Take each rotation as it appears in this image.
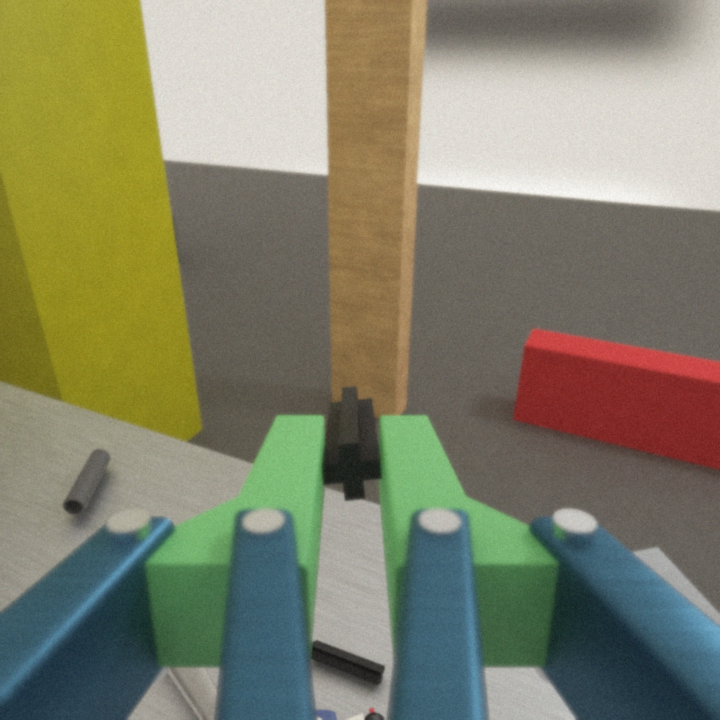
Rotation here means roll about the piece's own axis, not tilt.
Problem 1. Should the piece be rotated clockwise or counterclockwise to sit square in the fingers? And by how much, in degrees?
clockwise, 6°

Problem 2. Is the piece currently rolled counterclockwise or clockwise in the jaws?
counterclockwise
